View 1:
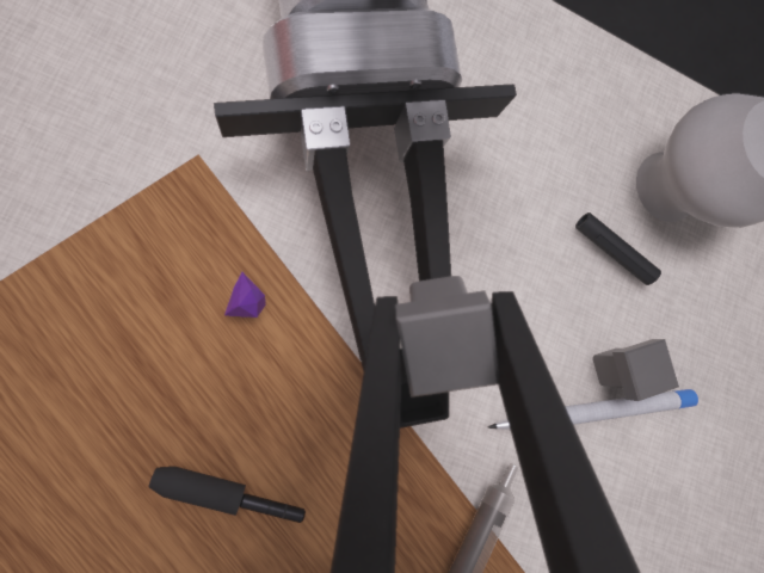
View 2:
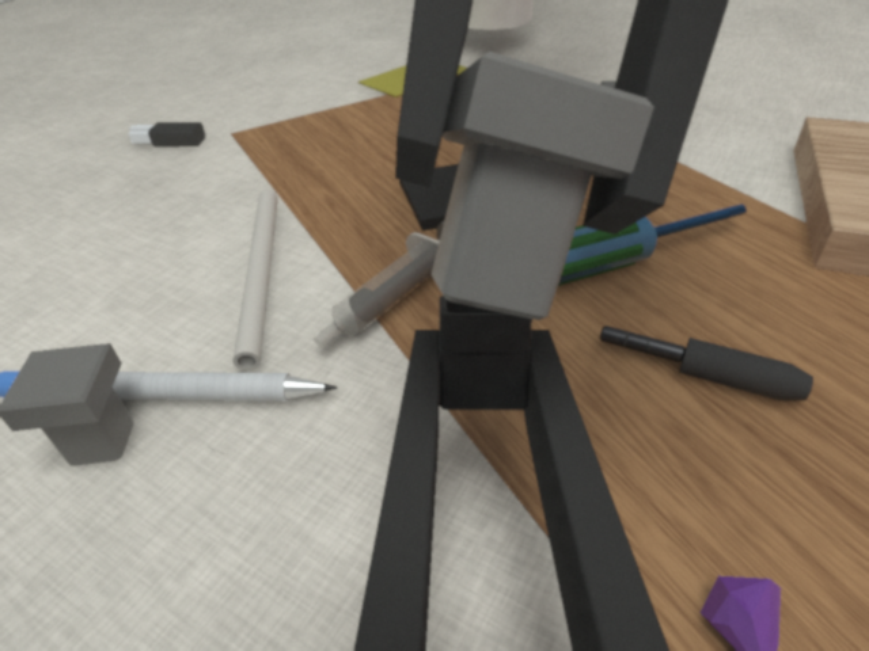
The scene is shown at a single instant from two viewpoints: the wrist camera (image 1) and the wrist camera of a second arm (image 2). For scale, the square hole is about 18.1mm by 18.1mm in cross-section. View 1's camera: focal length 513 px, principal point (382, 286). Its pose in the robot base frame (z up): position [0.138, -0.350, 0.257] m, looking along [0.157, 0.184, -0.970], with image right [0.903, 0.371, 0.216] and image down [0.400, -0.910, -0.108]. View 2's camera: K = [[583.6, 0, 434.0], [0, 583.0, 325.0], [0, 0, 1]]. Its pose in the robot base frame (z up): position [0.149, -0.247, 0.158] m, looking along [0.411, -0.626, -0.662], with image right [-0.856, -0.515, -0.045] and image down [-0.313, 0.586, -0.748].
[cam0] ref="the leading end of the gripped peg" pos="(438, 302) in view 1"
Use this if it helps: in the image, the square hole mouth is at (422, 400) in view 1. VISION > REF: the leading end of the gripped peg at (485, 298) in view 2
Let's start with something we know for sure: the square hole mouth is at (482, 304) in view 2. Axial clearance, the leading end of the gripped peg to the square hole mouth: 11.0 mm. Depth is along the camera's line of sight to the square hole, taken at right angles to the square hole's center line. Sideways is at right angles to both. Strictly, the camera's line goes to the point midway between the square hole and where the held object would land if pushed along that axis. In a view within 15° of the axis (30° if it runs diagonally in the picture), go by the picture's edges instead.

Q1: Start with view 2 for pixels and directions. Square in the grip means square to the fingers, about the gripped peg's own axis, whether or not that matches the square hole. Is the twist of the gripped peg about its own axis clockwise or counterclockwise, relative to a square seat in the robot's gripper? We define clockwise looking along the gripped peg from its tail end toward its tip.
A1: Counterclockwise

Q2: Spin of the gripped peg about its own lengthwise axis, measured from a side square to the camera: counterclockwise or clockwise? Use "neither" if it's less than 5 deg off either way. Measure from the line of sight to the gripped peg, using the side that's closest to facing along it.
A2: Counterclockwise

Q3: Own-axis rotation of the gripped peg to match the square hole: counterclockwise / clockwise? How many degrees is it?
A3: 7 deg clockwise

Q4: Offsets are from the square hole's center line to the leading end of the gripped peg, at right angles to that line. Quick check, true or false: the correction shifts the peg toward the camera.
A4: False

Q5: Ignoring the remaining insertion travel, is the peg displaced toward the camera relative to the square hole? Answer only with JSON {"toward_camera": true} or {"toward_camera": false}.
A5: {"toward_camera": true}

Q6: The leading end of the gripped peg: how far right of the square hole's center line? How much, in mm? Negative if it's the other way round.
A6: +0.5

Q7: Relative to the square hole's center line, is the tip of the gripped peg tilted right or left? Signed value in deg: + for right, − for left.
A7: -14

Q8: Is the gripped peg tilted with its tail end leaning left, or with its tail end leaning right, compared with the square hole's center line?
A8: Right
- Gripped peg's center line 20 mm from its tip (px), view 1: (444, 329)
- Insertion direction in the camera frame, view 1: [-0.22, -0.36, 0.91]
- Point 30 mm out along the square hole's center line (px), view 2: (485, 180)
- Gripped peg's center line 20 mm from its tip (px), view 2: (518, 180)
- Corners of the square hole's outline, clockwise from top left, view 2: (445, 297), (514, 297), (524, 312), (447, 312)
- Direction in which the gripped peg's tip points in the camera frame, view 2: [-0.24, 0.94, 0.25]
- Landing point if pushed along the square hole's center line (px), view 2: (484, 361)
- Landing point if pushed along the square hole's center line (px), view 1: (428, 290)

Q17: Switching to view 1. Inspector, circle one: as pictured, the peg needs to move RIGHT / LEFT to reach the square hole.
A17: Left

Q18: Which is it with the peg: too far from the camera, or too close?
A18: Too close to the camera, 38.8 mm.

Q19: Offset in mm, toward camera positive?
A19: 38.8 mm
